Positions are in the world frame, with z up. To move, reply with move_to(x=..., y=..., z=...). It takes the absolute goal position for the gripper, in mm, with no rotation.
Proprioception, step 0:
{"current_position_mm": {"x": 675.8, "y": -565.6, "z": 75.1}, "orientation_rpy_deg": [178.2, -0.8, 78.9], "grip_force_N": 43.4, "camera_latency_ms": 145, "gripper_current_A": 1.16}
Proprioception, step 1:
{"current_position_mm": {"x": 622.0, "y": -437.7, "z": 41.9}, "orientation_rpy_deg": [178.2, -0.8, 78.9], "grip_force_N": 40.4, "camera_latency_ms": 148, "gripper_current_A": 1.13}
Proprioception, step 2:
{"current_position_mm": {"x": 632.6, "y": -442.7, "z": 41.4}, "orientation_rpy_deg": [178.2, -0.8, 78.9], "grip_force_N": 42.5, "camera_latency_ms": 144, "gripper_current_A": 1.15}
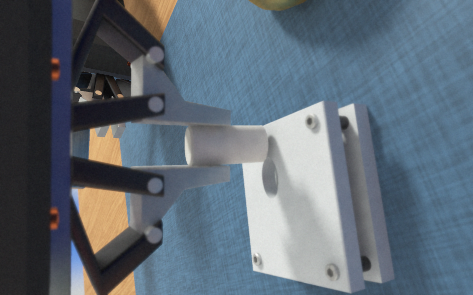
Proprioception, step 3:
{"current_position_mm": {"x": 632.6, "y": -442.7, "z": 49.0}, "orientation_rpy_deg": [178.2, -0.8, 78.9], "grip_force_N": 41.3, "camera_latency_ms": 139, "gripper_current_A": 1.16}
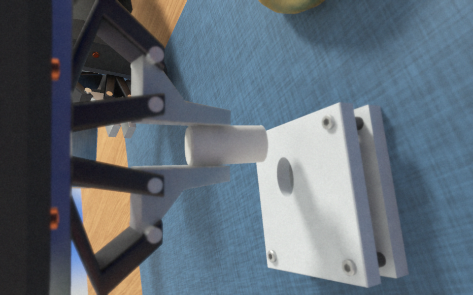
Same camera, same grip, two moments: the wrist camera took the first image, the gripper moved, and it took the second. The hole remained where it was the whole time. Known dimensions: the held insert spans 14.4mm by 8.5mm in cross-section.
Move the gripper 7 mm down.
move_to(x=632.6, y=-442.7, z=42.0)
